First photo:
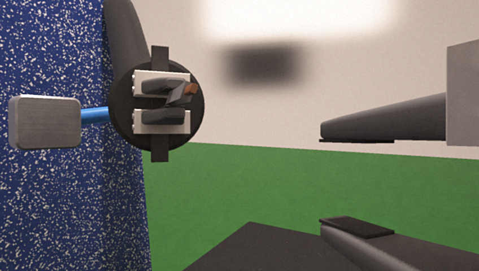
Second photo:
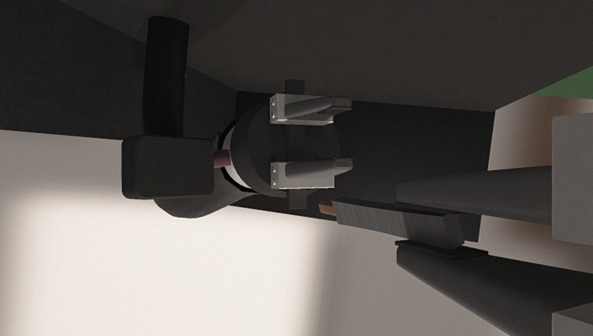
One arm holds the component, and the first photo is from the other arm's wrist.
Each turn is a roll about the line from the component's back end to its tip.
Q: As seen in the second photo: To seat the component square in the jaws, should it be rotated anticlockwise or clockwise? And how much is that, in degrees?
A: 18° clockwise

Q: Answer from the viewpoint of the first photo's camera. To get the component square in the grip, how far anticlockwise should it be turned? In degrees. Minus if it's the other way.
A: 18

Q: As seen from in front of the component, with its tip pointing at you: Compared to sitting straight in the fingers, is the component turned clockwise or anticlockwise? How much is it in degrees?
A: 18° clockwise

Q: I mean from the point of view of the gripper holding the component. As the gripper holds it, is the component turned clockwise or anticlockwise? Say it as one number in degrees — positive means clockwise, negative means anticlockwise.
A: -18
